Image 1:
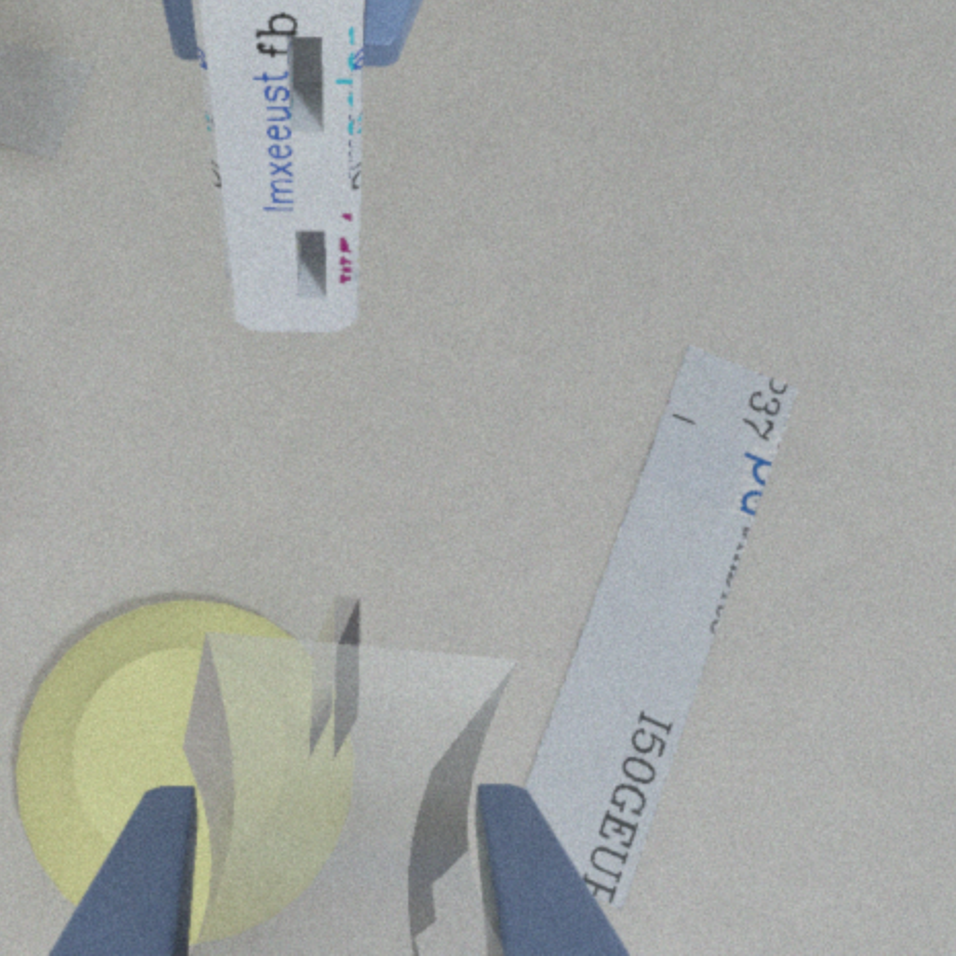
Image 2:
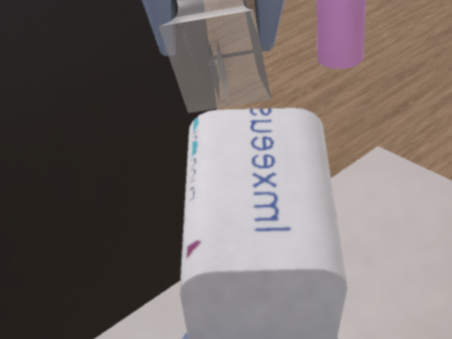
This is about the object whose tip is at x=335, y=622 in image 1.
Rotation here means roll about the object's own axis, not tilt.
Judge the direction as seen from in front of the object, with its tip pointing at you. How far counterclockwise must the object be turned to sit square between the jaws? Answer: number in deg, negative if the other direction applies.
-10

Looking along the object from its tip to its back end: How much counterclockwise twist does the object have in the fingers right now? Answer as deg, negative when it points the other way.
10
